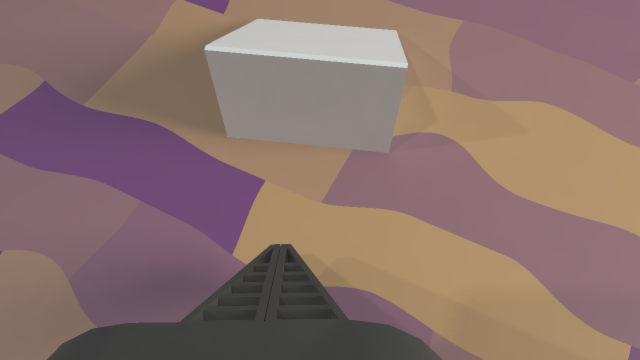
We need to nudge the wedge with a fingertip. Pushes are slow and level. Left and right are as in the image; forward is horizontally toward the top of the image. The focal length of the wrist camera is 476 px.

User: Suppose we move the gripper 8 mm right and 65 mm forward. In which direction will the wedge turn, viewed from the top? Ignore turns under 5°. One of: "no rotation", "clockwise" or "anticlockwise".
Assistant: no rotation
